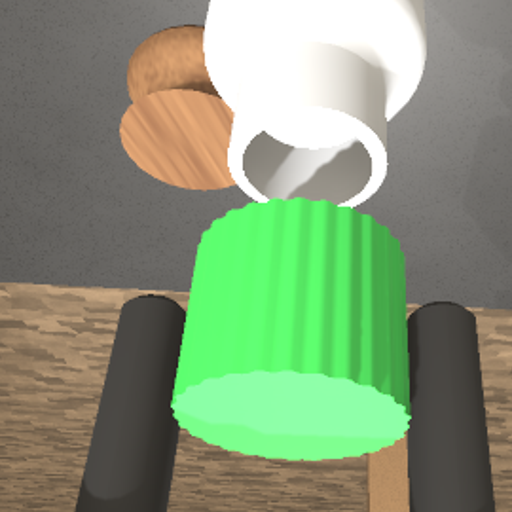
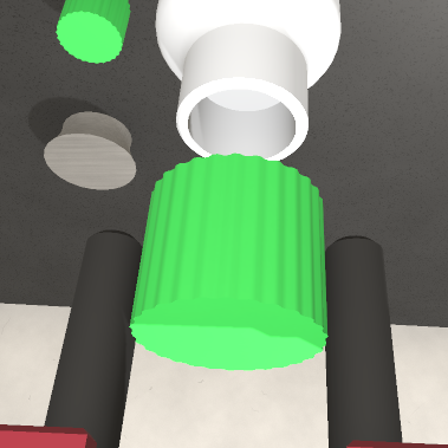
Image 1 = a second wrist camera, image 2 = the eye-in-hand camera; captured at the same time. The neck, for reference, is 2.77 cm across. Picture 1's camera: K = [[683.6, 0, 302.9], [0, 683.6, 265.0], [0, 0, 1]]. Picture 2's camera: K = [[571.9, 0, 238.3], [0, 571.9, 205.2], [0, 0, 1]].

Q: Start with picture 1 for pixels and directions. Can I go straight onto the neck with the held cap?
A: Yes. It's lined up and straight, so guide it straight on.
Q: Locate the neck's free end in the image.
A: (307, 168)
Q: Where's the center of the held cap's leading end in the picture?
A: (300, 263)
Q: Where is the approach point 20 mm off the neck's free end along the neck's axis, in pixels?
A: (300, 263)
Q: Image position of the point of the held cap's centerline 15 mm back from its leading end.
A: (295, 349)
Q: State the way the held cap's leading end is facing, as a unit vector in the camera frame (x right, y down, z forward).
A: [0.05, -0.83, 0.56]
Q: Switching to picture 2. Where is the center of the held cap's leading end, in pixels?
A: (236, 207)
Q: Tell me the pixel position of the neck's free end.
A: (241, 128)
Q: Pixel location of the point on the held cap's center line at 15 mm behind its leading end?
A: (232, 278)
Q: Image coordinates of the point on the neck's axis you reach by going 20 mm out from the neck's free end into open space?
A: (236, 208)
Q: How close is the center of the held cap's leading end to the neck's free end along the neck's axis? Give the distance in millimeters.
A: 19.9 mm
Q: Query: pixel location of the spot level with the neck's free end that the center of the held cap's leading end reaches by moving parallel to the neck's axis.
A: (241, 128)
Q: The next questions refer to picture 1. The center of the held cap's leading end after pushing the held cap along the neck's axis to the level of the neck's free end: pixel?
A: (307, 168)
